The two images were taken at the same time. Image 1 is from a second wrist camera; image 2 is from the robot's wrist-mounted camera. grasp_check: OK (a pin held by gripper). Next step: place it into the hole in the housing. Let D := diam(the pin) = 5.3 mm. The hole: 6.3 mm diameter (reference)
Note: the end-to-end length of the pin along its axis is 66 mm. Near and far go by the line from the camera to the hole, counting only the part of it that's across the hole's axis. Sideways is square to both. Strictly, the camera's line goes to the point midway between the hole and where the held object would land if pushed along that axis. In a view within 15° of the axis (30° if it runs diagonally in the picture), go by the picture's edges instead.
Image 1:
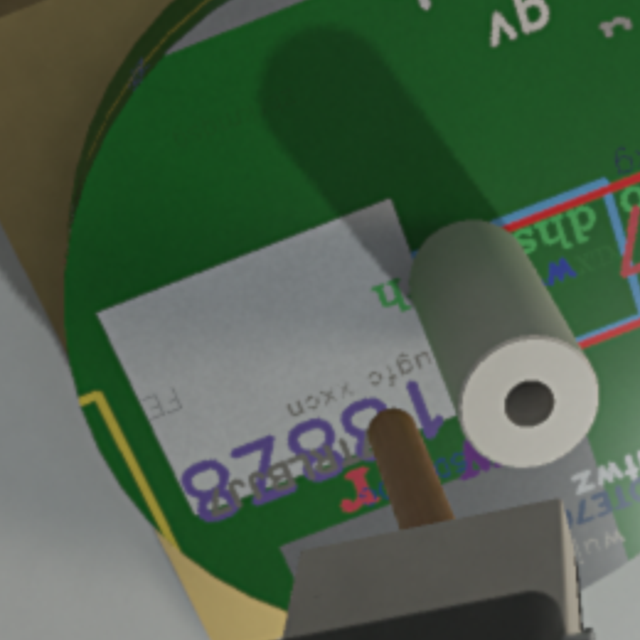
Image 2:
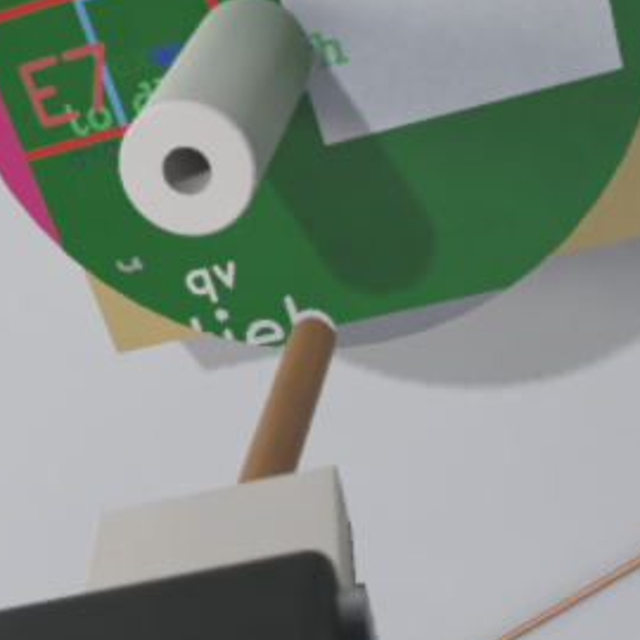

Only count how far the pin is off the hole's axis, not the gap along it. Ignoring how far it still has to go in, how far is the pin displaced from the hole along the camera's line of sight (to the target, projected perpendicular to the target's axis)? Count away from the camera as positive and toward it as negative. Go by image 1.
-15.0 mm
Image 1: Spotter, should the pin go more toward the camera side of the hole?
No
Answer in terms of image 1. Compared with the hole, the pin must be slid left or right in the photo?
Right
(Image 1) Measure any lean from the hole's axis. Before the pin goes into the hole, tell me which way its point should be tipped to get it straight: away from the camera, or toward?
Toward
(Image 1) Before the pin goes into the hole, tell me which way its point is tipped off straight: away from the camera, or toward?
Away
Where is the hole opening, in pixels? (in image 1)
(529, 403)
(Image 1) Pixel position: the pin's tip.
(392, 431)
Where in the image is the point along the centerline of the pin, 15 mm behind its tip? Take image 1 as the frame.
(413, 488)
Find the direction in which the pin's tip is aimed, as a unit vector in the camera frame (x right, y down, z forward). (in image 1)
[-0.17, -0.47, 0.86]
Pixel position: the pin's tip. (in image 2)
(313, 338)
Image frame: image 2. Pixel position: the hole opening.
(186, 171)
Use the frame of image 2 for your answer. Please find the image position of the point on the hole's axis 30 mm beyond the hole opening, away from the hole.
(126, 275)
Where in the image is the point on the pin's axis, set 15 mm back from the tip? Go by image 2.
(289, 409)
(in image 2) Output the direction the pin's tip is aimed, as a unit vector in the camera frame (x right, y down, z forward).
[0.21, -0.62, 0.76]
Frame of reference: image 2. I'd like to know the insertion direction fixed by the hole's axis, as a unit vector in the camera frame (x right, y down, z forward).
[0.19, -0.58, 0.79]
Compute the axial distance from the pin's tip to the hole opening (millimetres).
23.9
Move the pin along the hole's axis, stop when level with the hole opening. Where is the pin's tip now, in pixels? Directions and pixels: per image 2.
(343, 250)
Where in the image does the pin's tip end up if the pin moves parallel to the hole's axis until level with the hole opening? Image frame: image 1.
(365, 345)
